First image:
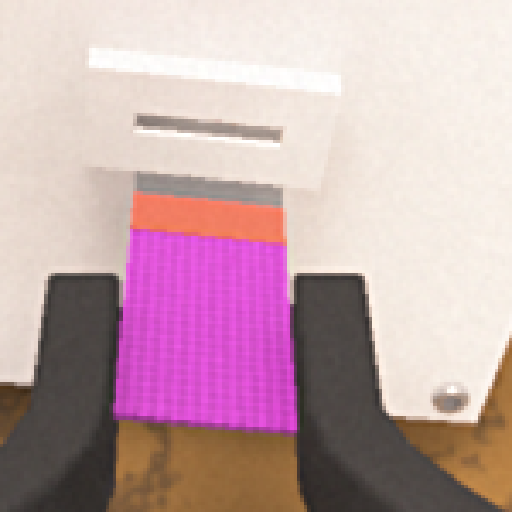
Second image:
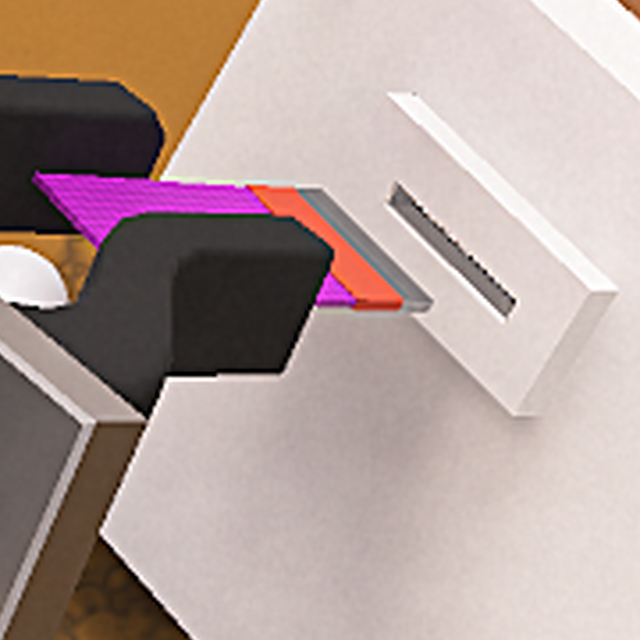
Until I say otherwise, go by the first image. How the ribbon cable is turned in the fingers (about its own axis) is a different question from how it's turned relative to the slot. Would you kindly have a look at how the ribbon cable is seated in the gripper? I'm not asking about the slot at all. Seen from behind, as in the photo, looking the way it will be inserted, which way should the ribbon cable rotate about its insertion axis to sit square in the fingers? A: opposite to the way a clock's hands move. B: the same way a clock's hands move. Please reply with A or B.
A

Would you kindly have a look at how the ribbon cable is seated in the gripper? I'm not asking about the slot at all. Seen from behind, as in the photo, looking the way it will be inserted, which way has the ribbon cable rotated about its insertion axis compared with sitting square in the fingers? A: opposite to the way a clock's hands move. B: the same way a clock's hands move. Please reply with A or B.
B
